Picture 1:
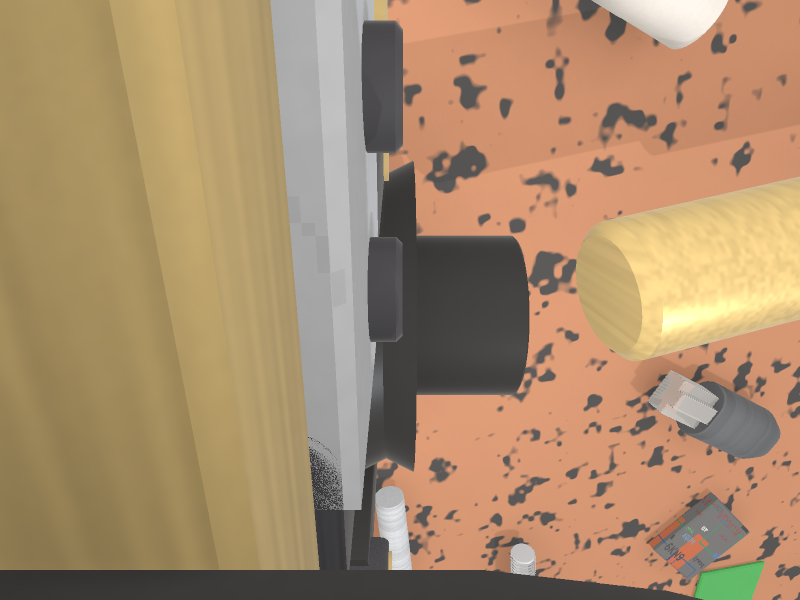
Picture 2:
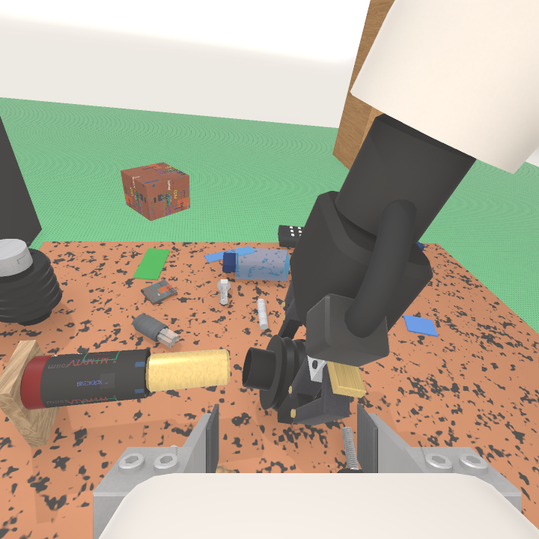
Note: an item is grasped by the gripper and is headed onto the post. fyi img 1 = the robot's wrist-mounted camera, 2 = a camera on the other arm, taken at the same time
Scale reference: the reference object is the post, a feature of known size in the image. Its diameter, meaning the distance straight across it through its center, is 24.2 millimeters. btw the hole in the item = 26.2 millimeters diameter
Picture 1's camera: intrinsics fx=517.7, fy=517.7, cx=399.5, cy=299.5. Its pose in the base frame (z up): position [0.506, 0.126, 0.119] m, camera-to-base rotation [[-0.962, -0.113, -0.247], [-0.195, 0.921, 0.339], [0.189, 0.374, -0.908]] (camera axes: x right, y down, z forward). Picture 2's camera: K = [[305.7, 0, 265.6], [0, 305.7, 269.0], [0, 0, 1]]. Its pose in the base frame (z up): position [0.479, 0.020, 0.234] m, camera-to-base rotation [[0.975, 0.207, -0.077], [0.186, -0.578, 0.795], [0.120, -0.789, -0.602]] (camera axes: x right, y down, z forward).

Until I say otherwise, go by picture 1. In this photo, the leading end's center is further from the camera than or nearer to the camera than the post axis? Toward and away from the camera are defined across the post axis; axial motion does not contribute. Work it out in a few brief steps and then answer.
Picture 1: leading end at (510, 314), post at (605, 294)
Picture 2: leading end at (247, 366), post at (228, 366)
Let g be the gap along the axis, d the offset away from picture 1's camera, and s the offset downward in picture 1
s ≈ -0.4 mm
In picture 1 it looks 16.6 mm out along the axis: 0.89 g + 0.46 d = 16.6
In picture 2 it looks 13.5 mm out along the axis: 1.0 g - 0.08 d - 0.01 s = 13.5
Solving: g = 14.2 mm, d = 8.6 mm
Answer: further
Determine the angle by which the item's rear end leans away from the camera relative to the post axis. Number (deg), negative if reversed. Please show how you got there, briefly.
If it were straight, the item would be seen about 72° from end-on
It's seen about 78° from end-on
Its rear end leans 78 - 72 = 6° further from the camera, so its leading end points nearer to the camera
Answer: +6
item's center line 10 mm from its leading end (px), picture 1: (455, 314)
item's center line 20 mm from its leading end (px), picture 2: (272, 371)
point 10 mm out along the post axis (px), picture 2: (242, 365)
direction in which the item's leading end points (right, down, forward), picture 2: [-0.95, -0.24, -0.19]
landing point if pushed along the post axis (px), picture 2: (227, 368)
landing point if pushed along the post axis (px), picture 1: (582, 297)
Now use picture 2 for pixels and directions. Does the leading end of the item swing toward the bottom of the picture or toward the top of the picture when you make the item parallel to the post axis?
down
